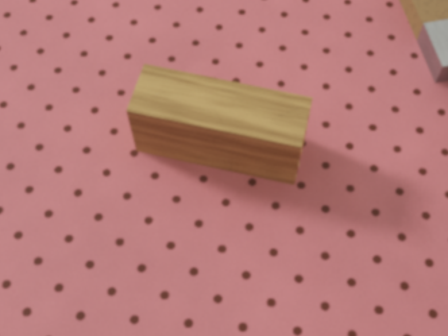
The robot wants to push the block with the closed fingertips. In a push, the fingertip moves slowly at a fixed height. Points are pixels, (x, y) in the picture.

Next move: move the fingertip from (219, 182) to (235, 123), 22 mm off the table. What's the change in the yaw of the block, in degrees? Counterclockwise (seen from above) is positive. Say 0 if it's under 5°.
27
